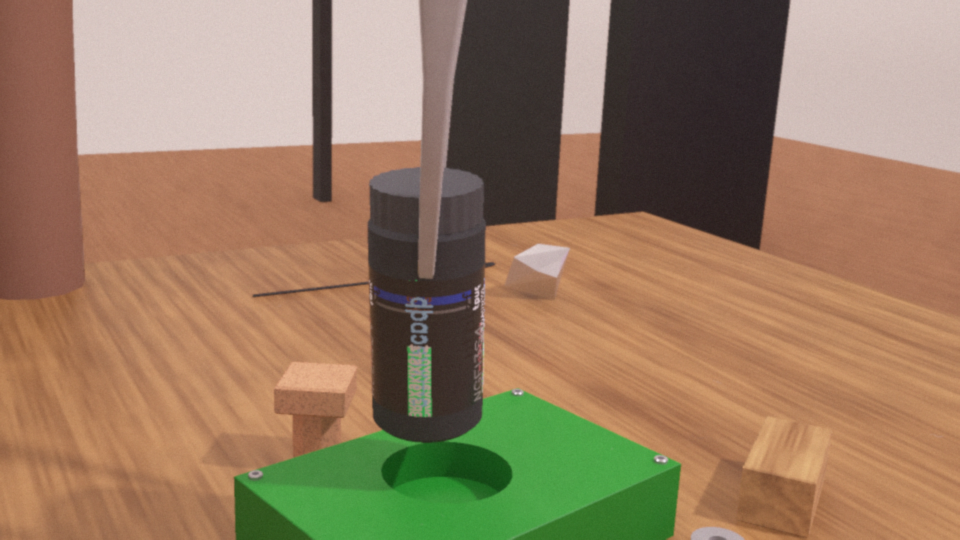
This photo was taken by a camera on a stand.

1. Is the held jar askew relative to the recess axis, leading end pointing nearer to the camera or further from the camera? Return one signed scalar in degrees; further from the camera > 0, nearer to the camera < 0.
5
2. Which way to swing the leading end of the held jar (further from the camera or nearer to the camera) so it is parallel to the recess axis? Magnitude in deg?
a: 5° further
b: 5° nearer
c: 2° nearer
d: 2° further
b
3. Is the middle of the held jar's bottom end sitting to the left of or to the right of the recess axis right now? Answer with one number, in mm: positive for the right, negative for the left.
-7.6
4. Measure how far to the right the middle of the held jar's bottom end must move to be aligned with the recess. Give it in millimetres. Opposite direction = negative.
7.6
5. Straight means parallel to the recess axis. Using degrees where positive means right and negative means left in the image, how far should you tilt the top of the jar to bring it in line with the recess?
2°
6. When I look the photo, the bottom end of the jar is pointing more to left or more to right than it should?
right
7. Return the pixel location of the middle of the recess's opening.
[447, 470]
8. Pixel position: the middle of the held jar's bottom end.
[427, 417]
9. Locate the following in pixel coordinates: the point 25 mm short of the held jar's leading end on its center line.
[427, 353]
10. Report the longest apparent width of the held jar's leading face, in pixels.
98 px
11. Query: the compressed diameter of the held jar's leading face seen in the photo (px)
48 px
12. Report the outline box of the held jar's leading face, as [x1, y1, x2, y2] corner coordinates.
[378, 394, 476, 442]
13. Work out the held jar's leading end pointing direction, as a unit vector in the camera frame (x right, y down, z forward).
[-0.01, 0.93, 0.35]
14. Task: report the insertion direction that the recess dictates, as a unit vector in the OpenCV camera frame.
[-0.04, 0.96, 0.27]
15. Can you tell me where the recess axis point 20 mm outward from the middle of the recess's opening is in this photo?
[448, 419]
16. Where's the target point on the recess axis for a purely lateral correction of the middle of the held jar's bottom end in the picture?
[449, 418]
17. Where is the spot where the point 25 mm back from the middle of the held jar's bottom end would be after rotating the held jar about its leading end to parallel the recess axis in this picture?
[429, 351]
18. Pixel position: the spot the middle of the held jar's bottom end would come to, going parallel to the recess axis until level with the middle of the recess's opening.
[426, 469]
